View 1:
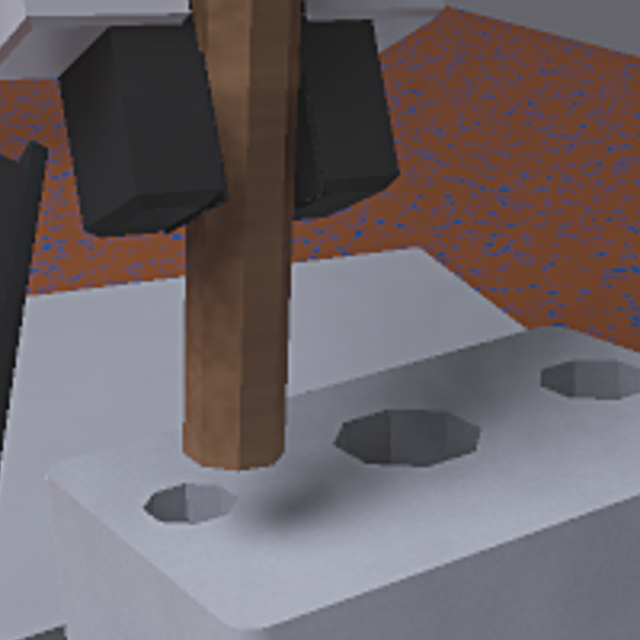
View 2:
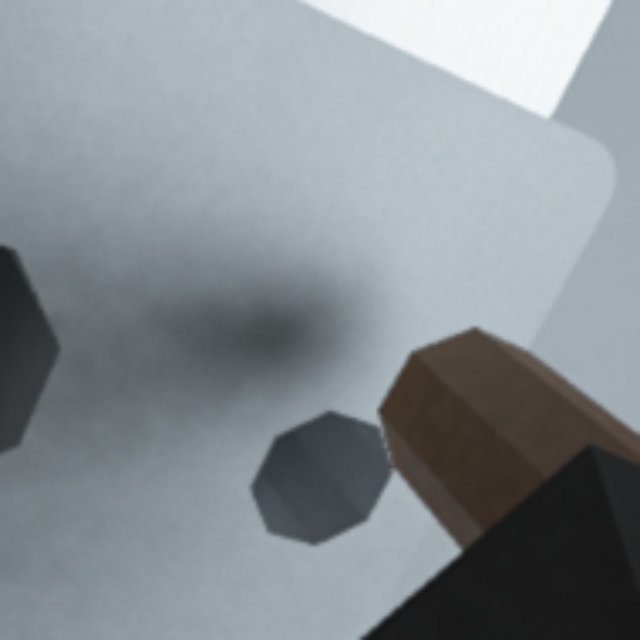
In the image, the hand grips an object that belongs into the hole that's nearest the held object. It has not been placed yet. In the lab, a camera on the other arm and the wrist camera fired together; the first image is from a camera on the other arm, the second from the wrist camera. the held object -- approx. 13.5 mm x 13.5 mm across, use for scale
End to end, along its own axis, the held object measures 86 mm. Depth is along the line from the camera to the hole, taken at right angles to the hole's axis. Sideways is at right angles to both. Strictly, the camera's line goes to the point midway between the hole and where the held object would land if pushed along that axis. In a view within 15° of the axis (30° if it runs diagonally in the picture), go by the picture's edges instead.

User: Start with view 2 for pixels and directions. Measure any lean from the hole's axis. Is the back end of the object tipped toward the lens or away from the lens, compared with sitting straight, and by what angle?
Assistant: Toward the lens, 5°

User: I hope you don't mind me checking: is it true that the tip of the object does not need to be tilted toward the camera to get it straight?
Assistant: No

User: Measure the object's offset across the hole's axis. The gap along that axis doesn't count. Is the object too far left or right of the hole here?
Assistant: right

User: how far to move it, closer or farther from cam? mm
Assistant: farther, 6 mm

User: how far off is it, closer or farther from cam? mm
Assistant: closer, 6 mm

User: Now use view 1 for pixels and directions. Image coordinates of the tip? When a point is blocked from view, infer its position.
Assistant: [233, 452]

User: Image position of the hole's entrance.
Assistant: [190, 503]

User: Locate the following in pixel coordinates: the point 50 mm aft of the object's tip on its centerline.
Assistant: [242, 96]

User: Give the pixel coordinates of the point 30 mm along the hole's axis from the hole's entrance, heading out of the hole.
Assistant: [175, 319]

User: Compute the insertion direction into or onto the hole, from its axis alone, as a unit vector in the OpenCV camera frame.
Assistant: [0.08, 0.93, 0.37]

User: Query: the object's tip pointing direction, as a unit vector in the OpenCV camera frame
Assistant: [-0.01, 0.94, 0.33]

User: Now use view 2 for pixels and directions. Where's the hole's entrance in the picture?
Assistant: [322, 480]

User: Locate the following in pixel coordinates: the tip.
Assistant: [460, 409]

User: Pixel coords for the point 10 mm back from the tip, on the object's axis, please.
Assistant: [515, 462]

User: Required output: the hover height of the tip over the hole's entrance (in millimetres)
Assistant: 14 mm

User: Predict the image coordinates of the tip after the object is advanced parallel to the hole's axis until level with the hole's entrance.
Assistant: [388, 346]

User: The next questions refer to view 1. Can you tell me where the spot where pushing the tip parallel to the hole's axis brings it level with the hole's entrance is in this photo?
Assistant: [239, 537]

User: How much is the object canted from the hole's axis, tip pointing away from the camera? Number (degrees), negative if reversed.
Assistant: -3

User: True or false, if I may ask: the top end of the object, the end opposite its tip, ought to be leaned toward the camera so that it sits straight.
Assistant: True
